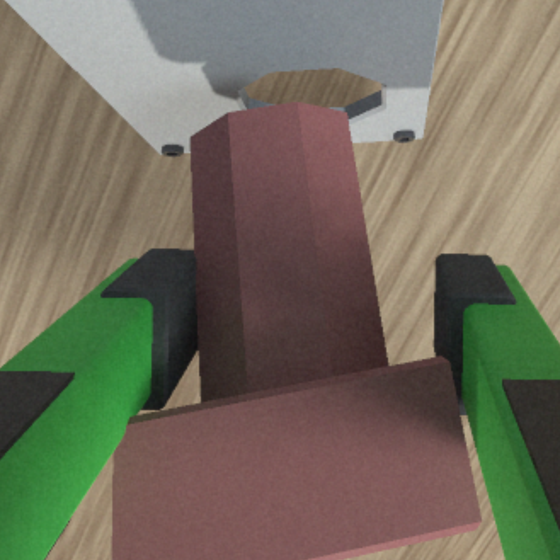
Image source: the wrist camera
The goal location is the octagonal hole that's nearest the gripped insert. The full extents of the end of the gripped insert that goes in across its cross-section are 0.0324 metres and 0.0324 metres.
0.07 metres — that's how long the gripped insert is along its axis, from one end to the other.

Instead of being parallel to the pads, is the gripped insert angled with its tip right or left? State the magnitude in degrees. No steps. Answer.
Left, 10.7°
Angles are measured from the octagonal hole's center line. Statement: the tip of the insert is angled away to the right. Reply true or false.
false
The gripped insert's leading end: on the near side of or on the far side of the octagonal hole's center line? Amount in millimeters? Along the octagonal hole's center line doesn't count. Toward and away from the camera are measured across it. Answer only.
Near side, 8.7 mm
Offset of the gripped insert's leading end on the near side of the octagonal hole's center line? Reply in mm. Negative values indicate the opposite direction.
8.7
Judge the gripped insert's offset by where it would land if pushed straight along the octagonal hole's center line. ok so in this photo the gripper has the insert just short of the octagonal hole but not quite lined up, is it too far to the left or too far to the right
too far to the left
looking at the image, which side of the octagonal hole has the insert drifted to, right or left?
left
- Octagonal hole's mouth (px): [312, 101]
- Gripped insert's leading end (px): [273, 135]
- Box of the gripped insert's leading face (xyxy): [192, 103, 348, 162]
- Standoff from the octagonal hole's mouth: 11.5 mm
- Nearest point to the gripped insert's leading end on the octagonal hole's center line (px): [313, 148]
